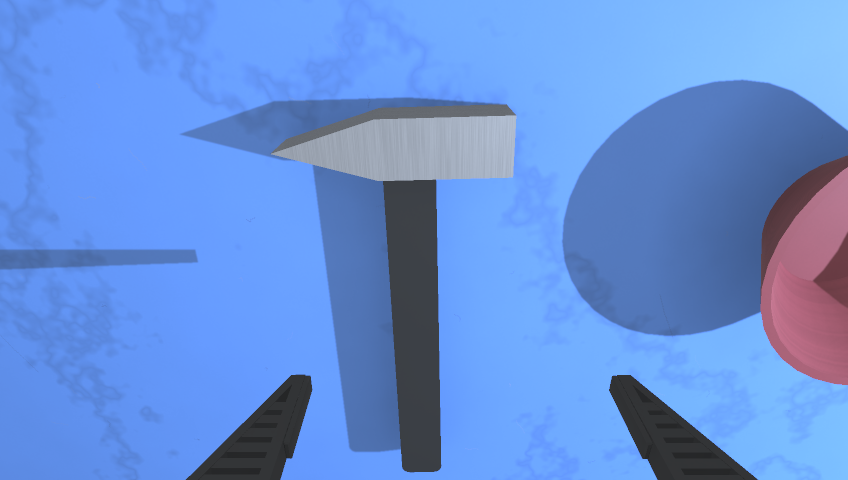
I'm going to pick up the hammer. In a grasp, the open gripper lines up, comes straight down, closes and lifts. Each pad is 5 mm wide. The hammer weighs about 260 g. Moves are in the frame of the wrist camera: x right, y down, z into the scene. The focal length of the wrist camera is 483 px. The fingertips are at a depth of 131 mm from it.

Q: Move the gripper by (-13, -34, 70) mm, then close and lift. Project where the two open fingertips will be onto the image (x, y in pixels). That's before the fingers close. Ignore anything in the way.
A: (319, 250) and (514, 250)

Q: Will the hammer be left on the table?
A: No

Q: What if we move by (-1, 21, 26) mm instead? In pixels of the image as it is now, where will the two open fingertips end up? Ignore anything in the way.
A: (328, 422) and (576, 422)

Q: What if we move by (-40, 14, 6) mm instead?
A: (178, 424) and (462, 425)
